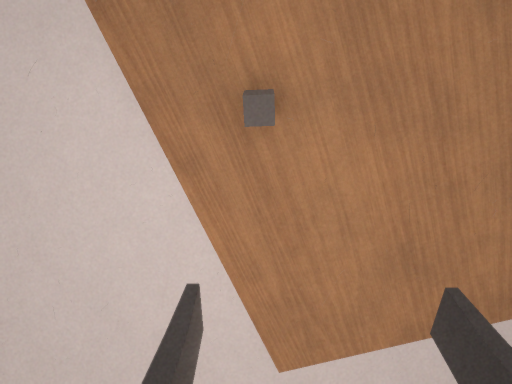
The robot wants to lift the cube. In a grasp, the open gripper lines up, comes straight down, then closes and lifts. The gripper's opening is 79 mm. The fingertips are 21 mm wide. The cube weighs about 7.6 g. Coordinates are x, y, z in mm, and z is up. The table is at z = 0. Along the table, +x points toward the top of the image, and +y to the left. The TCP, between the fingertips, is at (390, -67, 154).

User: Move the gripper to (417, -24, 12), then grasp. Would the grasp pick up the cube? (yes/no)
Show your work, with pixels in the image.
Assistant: Open fingertips: (170, 122) and (285, 123)
Their height above the table: 12 mm
Way in: clear.
The fingers overlap it by 9 mm from their tips.
Width at the pads: 21 mm
Once gripped, the pads press on it about 5° from head-on.
Weight: about 7.6 g
Center of mass: (259, 107), 7 mm horizontally from the middle of where it's gripped
The pads can hold that.
Answer: yes

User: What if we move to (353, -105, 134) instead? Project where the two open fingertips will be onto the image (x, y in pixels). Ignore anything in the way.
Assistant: (300, 336) and (482, 339)

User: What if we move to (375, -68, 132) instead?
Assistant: (214, 294) and (404, 297)
